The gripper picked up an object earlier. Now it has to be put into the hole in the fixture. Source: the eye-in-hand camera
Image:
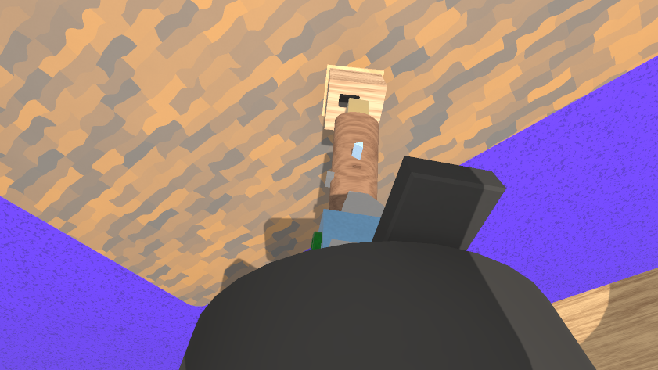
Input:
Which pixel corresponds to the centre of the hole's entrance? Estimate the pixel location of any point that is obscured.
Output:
[348, 101]
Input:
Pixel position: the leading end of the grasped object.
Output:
[357, 104]
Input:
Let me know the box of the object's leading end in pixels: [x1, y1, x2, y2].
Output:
[347, 97, 368, 111]
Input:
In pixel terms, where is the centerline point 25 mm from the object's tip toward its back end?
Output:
[356, 127]
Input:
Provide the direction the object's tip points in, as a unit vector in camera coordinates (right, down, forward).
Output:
[0.09, -0.71, 0.70]
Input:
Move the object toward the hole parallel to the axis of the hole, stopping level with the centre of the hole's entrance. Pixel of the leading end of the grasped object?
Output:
[356, 98]
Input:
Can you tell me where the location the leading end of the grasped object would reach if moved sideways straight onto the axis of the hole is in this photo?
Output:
[349, 107]
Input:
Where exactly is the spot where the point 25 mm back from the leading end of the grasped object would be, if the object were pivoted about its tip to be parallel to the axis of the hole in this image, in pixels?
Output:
[361, 120]
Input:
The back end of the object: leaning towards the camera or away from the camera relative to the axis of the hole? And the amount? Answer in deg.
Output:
7.5 degrees away
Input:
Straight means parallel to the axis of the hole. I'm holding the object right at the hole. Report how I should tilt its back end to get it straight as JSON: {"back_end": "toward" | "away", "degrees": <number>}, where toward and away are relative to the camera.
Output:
{"back_end": "toward", "degrees": 7.5}
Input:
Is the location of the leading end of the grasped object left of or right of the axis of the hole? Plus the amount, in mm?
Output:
4.7 mm right
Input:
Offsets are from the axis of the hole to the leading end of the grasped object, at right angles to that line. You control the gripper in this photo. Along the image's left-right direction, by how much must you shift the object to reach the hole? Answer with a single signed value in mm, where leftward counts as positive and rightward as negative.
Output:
+4.7 mm
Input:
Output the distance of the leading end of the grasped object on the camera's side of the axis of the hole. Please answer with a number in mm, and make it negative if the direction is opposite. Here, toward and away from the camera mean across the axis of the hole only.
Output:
0.6
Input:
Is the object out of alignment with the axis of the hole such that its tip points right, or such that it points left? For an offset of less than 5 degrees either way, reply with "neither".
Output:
right
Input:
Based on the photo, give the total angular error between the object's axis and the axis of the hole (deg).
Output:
10.3
